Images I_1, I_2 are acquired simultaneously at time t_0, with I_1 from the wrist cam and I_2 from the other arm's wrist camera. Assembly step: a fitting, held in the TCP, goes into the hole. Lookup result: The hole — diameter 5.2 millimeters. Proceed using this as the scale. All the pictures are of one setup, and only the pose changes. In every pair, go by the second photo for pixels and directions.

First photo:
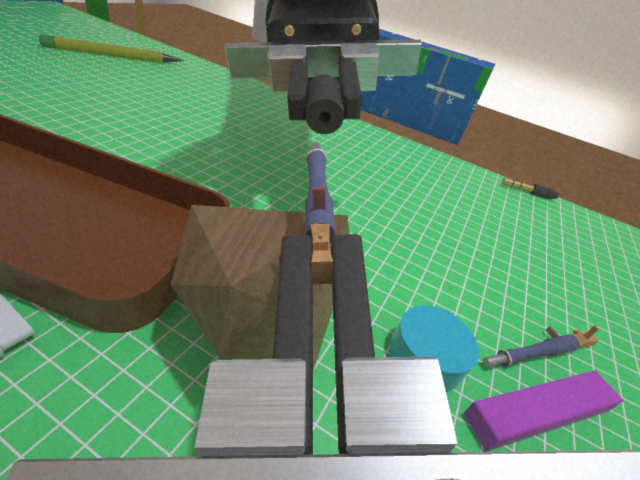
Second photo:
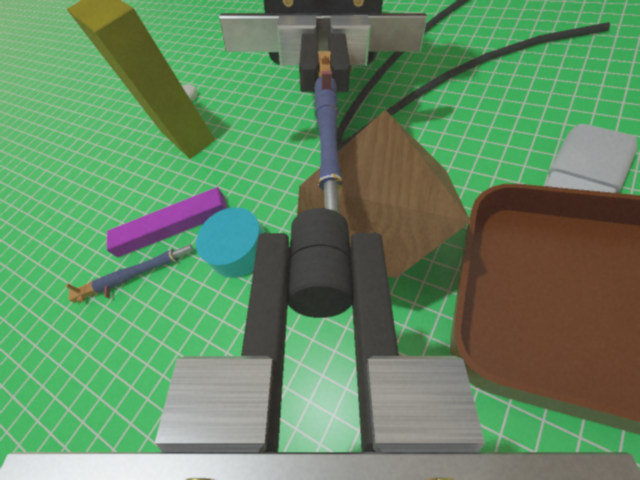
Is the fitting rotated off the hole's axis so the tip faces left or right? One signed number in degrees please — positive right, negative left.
1

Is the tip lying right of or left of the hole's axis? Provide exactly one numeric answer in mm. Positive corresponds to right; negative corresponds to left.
3.8

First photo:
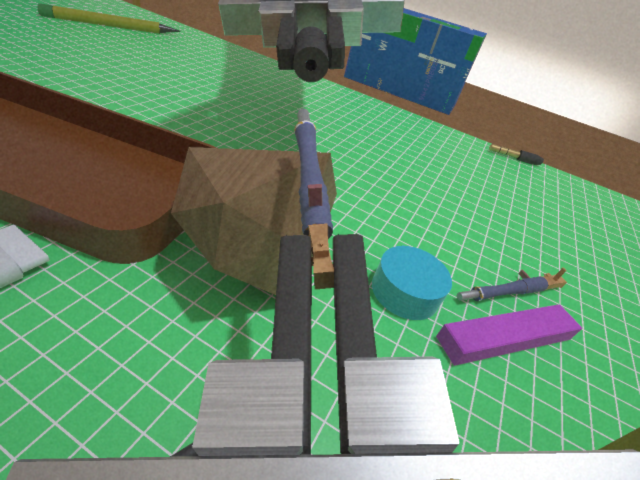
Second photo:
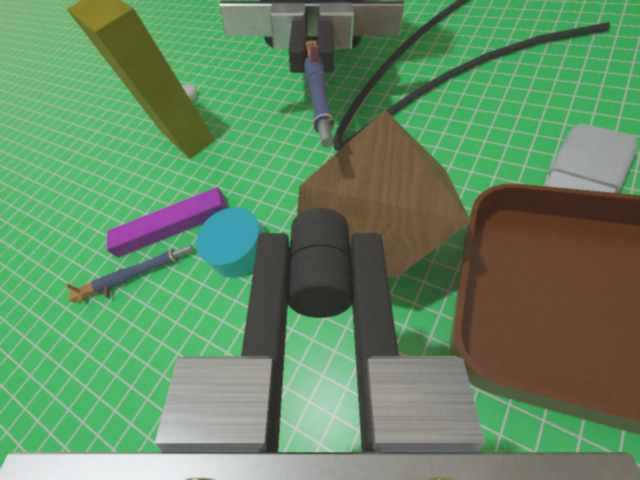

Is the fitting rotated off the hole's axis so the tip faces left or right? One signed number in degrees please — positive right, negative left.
5

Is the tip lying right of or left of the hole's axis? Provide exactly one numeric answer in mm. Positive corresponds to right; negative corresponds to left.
2.8

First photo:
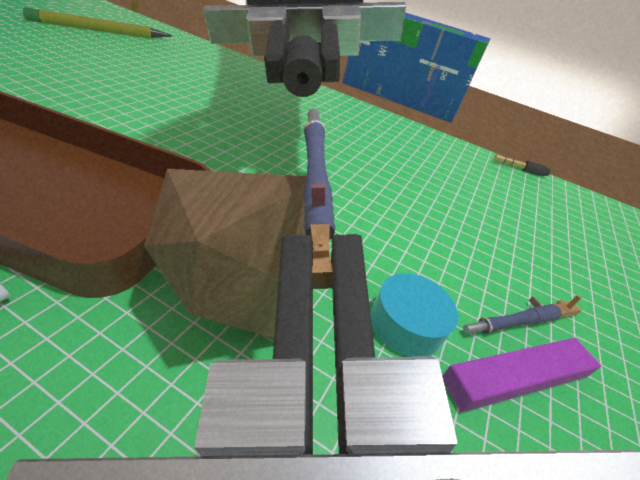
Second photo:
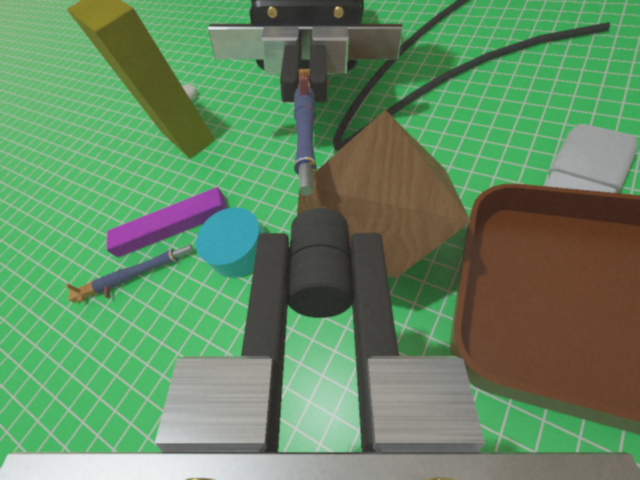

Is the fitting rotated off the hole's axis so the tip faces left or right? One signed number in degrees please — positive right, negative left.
2

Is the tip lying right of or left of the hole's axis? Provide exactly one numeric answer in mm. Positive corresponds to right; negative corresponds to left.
-4.4

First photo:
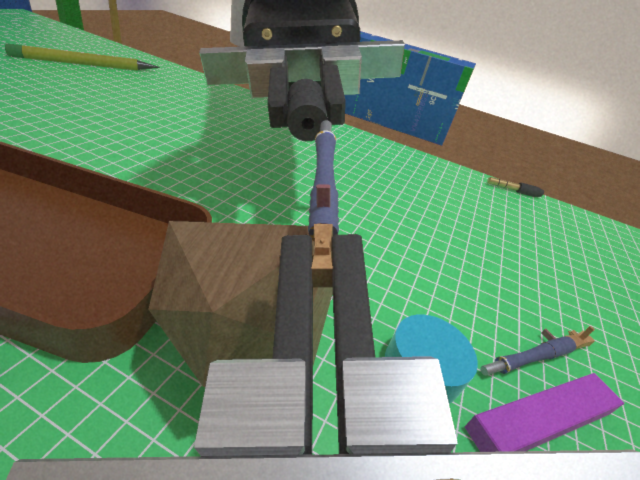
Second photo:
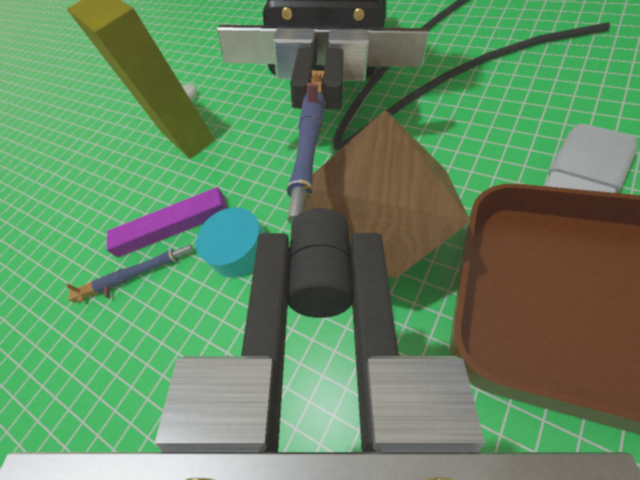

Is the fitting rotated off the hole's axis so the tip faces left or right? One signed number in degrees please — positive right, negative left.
-5

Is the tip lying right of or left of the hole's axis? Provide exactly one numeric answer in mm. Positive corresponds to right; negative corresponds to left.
-7.1

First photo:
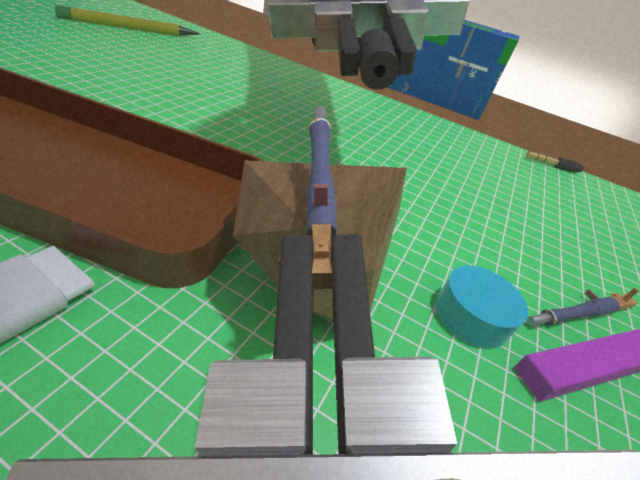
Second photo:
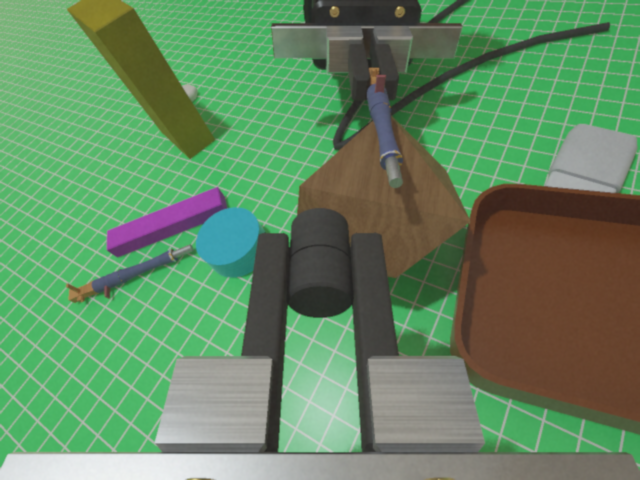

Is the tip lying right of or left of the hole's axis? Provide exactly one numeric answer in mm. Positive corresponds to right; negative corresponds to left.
24.4

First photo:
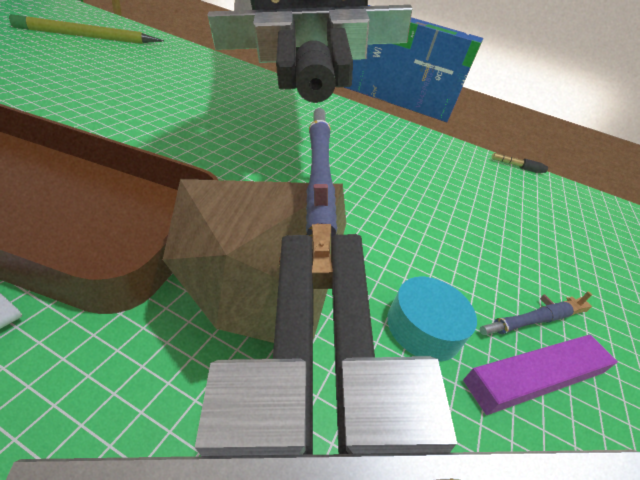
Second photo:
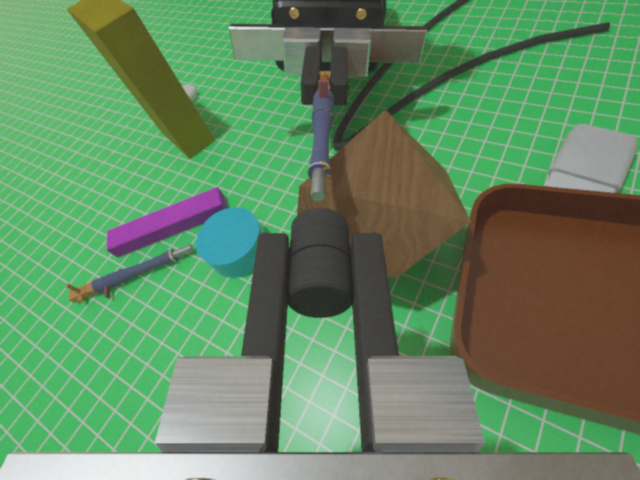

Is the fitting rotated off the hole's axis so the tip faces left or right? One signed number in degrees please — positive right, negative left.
-2

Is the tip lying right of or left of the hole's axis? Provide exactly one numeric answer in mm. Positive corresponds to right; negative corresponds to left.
-0.5
